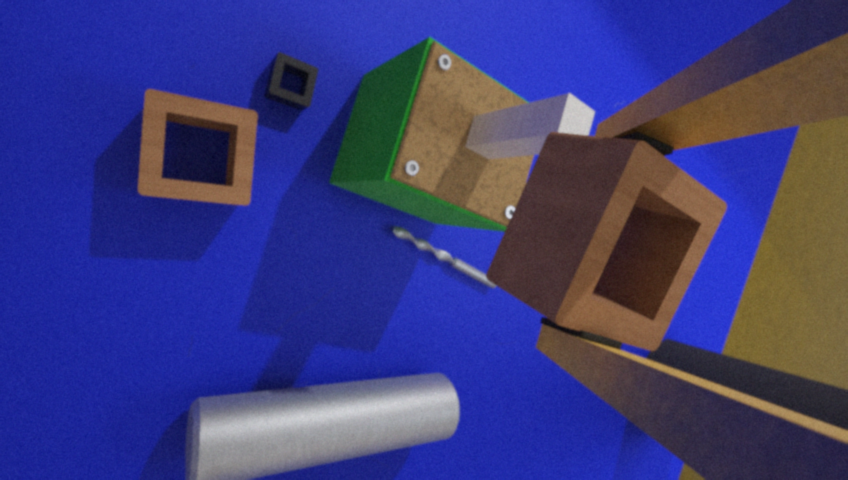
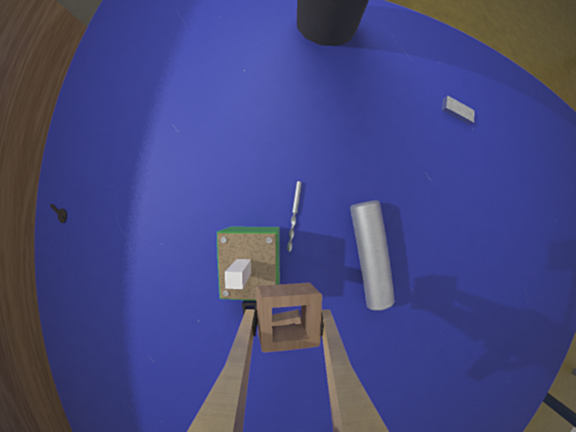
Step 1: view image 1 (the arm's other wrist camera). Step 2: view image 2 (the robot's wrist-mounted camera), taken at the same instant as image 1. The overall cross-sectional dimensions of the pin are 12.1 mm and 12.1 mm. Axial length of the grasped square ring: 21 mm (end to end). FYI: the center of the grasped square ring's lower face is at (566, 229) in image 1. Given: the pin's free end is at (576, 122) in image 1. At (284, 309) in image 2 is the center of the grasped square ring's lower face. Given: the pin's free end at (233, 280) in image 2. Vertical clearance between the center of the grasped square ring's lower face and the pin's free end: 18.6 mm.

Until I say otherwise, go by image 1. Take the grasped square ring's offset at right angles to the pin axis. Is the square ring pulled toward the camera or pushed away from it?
pulled
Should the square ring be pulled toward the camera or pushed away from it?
pushed
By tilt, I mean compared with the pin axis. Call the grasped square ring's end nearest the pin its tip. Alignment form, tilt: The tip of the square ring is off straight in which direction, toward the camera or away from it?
The tip is off straight by 5° away from the camera.
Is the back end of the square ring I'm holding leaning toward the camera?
Yes.
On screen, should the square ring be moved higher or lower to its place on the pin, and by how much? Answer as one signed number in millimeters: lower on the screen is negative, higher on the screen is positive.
+27.1 mm
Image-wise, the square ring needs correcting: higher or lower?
Higher
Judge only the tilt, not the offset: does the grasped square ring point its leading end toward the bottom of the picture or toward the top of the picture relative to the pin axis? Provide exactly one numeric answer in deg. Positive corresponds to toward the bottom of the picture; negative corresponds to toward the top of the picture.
-11
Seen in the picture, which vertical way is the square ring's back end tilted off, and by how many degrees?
Down, 11°
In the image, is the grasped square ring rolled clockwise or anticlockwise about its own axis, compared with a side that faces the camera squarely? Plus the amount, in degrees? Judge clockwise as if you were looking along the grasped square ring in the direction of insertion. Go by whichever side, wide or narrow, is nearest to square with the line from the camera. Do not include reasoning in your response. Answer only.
4 degrees clockwise
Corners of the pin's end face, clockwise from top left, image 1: (569, 92), (594, 111), (584, 149), (557, 133)
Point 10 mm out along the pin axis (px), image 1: (607, 116)
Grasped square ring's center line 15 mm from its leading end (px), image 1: (620, 248)
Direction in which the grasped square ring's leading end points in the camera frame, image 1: [-0.45, -0.29, 0.85]
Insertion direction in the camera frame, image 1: [-0.52, -0.09, 0.85]
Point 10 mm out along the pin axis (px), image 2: (230, 284)
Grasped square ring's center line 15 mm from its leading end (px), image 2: (289, 319)
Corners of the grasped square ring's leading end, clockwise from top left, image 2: (256, 285), (311, 282), (309, 330), (258, 335)
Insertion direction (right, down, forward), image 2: [0.00, -0.04, 1.00]
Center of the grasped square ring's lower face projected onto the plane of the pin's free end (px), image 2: (284, 299)
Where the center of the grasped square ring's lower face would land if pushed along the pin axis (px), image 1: (511, 224)
